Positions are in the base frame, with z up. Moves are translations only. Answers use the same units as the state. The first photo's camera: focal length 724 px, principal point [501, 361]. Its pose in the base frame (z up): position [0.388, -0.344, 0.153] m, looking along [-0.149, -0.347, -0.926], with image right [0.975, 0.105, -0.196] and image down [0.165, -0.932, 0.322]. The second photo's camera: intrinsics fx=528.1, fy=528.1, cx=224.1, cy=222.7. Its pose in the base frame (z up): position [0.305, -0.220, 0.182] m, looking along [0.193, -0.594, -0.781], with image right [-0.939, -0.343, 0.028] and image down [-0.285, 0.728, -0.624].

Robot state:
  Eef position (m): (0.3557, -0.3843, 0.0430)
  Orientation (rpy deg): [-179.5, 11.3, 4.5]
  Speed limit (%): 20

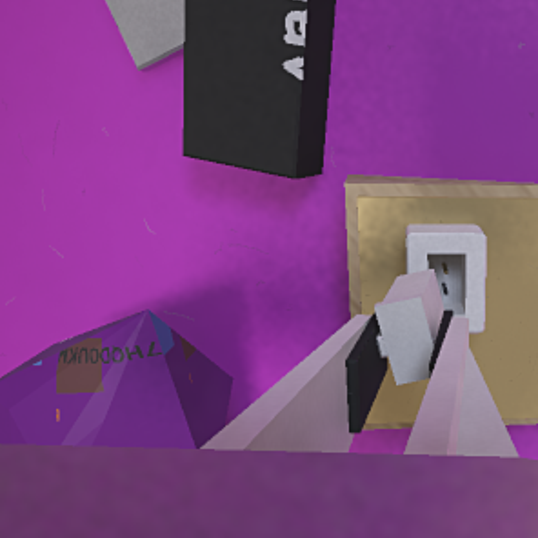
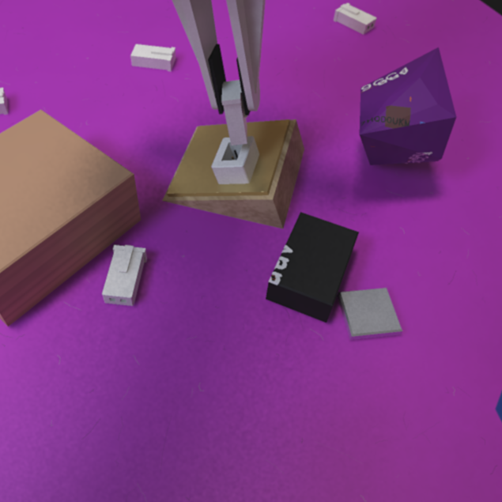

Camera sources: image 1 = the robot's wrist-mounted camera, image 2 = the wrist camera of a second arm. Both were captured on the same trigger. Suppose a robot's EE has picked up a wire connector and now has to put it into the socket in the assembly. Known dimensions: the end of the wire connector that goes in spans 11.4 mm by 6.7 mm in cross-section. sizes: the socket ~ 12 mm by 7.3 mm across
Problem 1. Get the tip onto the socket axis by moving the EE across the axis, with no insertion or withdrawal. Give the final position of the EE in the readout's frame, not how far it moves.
(0.3599, -0.3824, 0.0415)
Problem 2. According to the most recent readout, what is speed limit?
20%
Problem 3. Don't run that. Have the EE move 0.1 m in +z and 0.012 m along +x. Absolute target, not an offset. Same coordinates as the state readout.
(0.3677, -0.3843, 0.1430)
